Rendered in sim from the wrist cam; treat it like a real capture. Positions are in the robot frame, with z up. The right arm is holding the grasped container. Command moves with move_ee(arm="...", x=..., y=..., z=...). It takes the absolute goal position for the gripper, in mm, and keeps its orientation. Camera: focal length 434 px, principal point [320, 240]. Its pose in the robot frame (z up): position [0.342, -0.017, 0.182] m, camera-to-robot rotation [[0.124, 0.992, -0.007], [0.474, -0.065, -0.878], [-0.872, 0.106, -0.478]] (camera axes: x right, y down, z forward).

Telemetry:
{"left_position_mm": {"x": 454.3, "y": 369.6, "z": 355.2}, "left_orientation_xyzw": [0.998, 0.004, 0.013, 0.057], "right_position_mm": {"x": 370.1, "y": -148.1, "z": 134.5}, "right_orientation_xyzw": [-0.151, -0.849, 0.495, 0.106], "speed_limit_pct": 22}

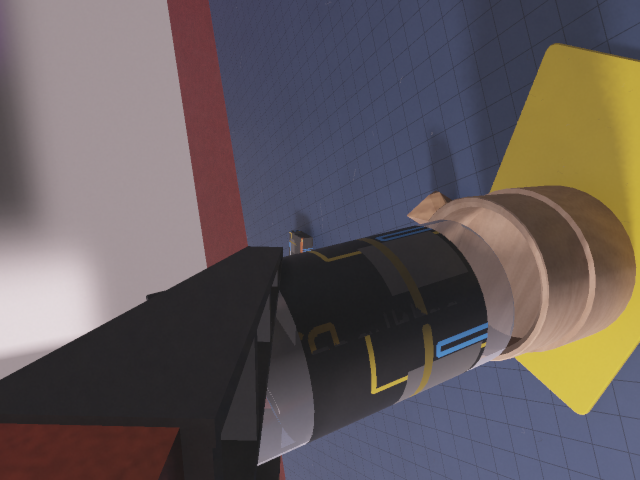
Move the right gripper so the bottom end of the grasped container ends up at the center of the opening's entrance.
move_ee(arm="right", x=367.4, y=-149.6, z=124.7)

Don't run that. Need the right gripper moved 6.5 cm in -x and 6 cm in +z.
move_ee(arm="right", x=305.1, y=-148.1, z=194.5)

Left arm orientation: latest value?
[0.998, 0.004, 0.013, 0.057]
